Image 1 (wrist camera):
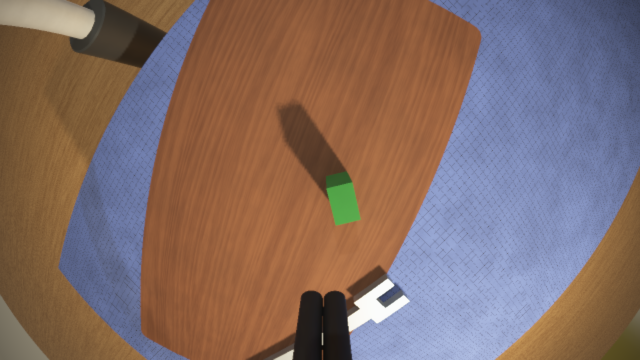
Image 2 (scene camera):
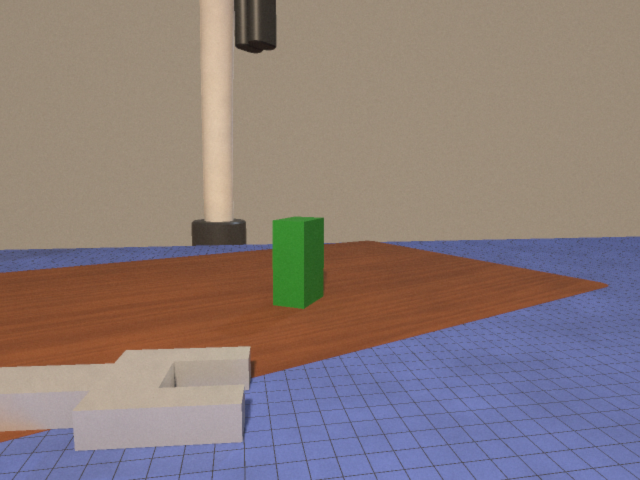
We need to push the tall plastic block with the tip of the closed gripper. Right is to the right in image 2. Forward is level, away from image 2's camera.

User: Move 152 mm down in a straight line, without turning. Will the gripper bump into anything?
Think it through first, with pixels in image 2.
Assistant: Path of the gripper's tip: [255, 48] to [258, 272]
Height above the table: 175 mm to 23 mm
After 115 mm, a finger hits the tall plastic block at [272, 220].
Answer: Yes.
